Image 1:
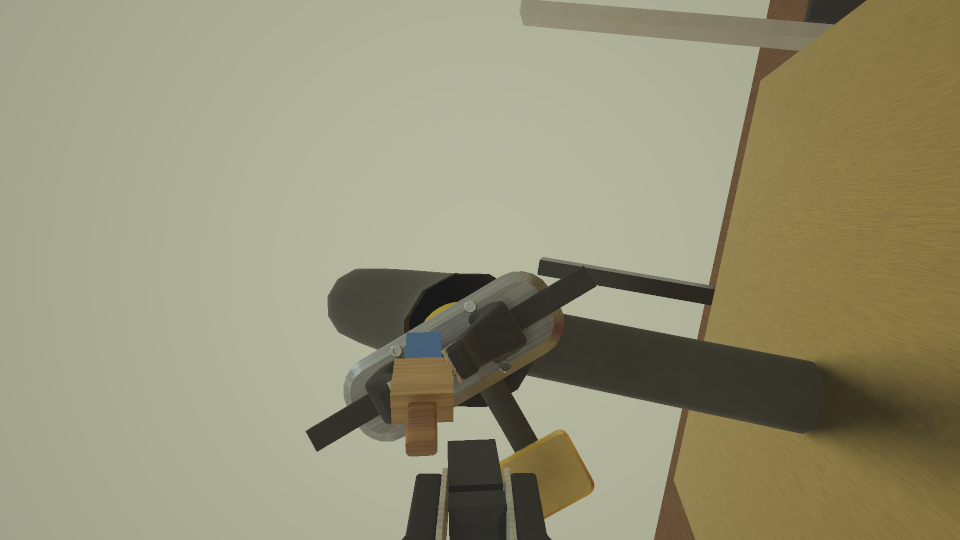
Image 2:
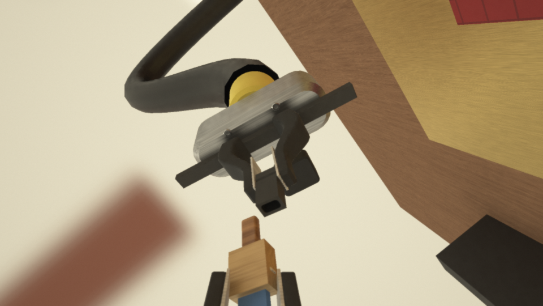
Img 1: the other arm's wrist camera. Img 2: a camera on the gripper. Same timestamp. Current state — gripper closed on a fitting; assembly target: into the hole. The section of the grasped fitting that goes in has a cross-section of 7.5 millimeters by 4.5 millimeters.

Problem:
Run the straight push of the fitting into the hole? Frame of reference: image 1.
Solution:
Not yet. Swing the fitting's rear end 8 degrees to the far side, pivoting on its tip. Move the fitting 11.5 mm right and 2.0 mm to the far side. Then slide it straight in.
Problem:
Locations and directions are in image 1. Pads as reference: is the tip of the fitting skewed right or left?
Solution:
left
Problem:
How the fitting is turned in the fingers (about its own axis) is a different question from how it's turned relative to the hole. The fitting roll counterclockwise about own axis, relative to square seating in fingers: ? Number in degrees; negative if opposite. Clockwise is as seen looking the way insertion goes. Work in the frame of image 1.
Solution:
31
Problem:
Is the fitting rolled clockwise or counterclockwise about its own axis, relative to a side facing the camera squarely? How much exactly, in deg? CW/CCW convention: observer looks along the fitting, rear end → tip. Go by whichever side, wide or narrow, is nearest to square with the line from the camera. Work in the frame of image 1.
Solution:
clockwise, 3 degrees
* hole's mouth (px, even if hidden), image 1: [471, 455]
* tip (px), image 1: [421, 448]
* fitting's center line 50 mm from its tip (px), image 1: [423, 341]
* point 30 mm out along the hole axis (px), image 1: [465, 394]
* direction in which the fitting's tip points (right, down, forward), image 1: [0.09, 0.36, -0.93]
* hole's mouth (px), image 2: [271, 206]
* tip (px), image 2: [250, 220]
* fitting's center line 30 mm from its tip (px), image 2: [253, 288]
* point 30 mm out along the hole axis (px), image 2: [275, 267]
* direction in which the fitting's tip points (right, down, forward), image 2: [-0.10, -0.63, 0.77]
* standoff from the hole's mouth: 0.5 mm
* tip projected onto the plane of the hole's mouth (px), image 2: [250, 219]
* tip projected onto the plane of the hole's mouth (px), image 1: [421, 449]
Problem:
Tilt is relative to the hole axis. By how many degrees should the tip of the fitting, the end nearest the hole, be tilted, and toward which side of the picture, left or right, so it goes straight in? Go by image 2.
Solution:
3° to the right
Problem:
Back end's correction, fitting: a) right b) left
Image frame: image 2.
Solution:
b
